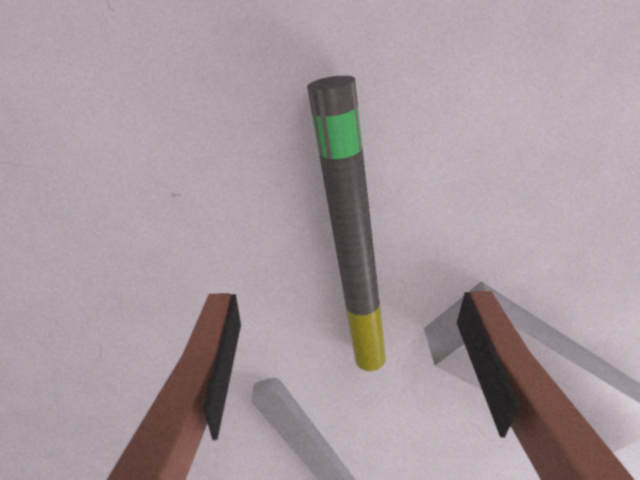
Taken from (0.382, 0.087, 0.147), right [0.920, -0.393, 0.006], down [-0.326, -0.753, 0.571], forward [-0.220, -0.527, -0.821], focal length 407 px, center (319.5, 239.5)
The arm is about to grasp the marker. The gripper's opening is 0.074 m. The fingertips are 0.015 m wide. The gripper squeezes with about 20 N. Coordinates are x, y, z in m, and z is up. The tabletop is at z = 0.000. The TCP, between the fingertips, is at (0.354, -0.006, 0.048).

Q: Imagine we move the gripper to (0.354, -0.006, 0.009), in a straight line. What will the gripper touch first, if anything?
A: Nothing
